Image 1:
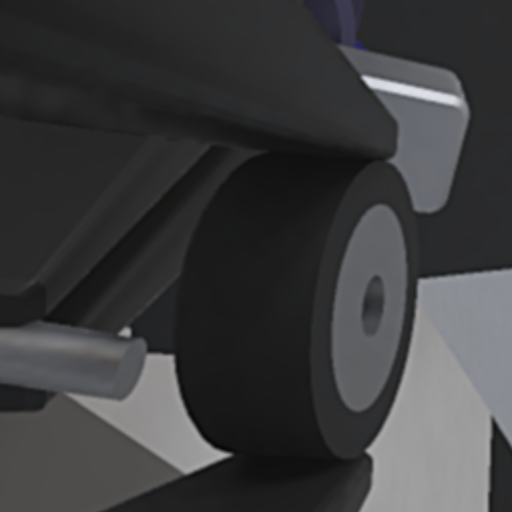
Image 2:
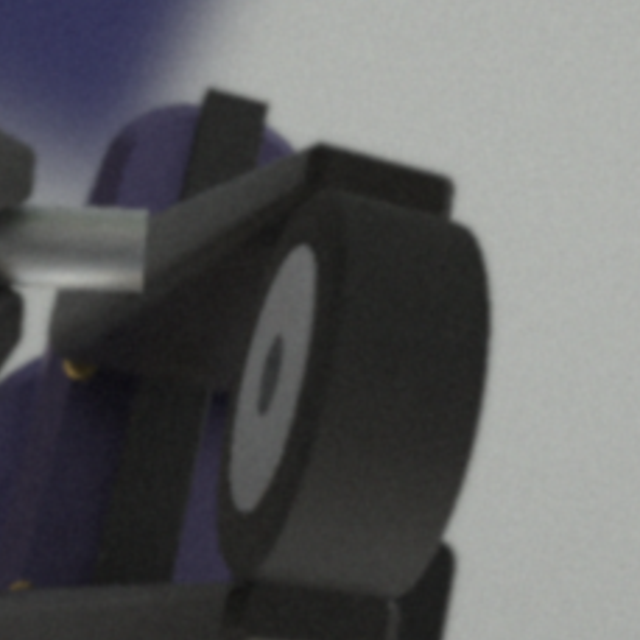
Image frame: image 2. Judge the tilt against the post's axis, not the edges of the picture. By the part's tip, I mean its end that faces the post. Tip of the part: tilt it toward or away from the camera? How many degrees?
Away, 7°
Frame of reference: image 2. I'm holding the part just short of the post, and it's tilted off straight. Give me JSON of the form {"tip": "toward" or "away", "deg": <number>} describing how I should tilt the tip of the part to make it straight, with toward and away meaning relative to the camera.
{"tip": "away", "deg": 7}
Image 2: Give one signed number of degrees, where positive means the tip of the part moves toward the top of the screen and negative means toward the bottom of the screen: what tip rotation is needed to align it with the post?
-10
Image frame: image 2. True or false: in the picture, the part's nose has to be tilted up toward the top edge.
False
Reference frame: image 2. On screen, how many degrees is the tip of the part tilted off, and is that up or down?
10°, up
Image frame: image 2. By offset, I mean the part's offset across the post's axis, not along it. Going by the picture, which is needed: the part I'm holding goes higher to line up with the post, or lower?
higher
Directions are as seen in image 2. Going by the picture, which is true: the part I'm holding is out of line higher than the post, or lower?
lower
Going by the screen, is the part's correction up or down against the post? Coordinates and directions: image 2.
The correction is up on the screen.
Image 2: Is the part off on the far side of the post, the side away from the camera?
No
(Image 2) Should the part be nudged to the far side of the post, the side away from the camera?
Yes
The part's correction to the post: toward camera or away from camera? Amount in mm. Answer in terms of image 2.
Away from camera, 1.3 mm.
